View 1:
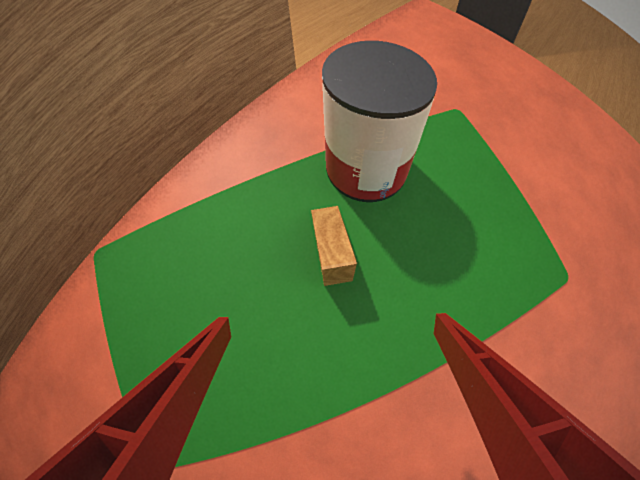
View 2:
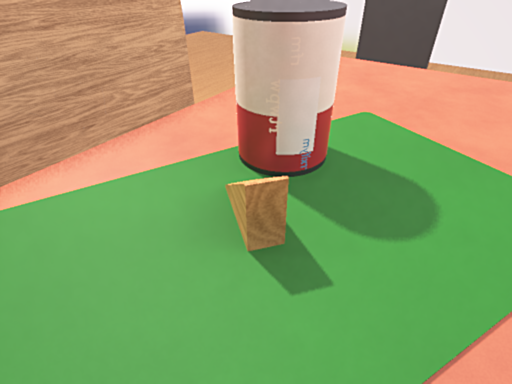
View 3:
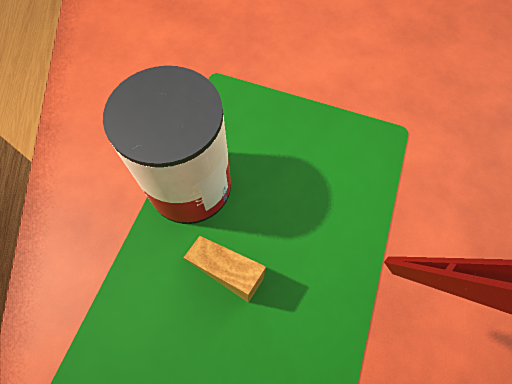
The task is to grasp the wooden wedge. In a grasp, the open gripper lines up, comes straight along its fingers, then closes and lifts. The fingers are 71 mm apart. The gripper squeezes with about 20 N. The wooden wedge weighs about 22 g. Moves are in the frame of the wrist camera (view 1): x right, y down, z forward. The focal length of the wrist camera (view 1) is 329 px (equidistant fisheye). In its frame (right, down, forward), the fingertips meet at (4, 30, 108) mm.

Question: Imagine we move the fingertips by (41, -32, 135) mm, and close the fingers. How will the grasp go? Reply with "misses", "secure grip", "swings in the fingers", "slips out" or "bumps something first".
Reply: bumps something first

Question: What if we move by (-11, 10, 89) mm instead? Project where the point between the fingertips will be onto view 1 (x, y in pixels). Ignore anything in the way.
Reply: (308, 305)

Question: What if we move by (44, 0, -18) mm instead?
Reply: (476, 336)

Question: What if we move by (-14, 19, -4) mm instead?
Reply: (290, 383)

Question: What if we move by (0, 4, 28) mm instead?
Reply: (328, 320)

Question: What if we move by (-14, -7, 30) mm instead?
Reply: (297, 293)

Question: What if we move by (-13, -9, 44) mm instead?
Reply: (301, 285)

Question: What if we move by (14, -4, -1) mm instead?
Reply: (375, 316)

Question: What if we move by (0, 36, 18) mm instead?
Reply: (330, 399)
